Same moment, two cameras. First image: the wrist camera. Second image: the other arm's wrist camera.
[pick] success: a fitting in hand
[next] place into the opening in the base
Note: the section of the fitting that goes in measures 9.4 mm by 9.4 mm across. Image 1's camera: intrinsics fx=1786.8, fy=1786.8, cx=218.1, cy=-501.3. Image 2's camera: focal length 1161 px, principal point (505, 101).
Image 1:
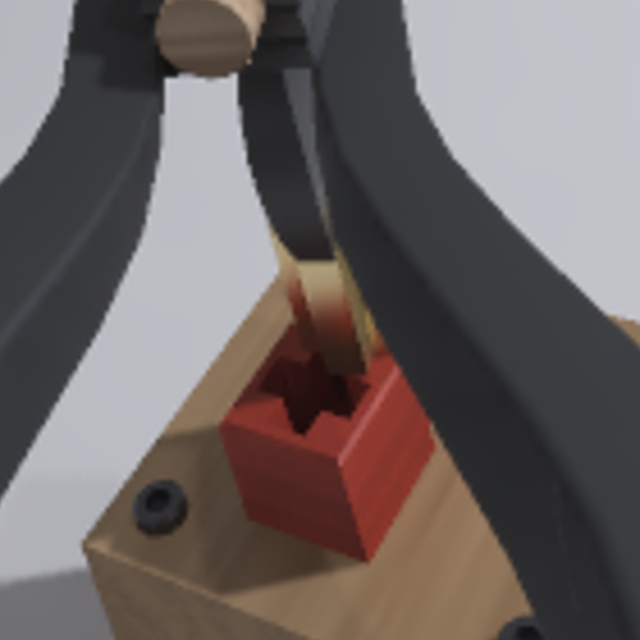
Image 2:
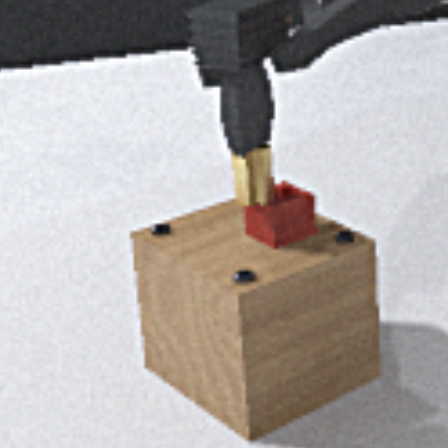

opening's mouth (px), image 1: (313, 386)
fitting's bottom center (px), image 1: (357, 336)
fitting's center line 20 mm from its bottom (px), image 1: (307, 154)
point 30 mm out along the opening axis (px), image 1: (229, 105)
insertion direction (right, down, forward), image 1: [0.25, 0.93, 0.29]
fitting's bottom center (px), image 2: (255, 198)
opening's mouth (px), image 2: (278, 193)
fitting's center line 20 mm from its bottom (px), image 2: (248, 122)
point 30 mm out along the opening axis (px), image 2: (271, 78)
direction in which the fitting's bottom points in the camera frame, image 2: [0.01, 0.95, 0.32]
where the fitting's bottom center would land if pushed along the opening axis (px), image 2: (255, 199)
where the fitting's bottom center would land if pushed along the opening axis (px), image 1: (357, 337)
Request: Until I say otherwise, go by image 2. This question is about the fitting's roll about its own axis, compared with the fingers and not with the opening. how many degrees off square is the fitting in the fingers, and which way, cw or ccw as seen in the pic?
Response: 13° cw
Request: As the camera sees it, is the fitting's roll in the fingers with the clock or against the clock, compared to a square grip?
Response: with the clock
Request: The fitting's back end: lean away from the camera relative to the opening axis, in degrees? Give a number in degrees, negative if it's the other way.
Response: 0
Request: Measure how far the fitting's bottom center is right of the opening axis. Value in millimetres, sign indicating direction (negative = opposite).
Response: -5.8
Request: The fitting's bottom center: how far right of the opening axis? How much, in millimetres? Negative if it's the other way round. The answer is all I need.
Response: -5.8
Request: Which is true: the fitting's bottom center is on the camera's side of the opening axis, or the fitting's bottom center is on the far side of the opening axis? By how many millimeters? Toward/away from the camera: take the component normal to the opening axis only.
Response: 2.6 mm to the camera's side
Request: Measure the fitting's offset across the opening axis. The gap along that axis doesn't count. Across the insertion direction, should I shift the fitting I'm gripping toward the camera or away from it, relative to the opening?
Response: I should shift it away from the camera.
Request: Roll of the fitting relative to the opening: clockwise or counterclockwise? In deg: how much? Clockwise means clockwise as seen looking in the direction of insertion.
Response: 20 deg counterclockwise
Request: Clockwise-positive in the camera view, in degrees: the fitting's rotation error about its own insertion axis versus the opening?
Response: -20°
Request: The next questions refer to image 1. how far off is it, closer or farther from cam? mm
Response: farther, 3.9 mm
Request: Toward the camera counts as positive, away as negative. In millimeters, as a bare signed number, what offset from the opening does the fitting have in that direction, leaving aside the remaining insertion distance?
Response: -3.9
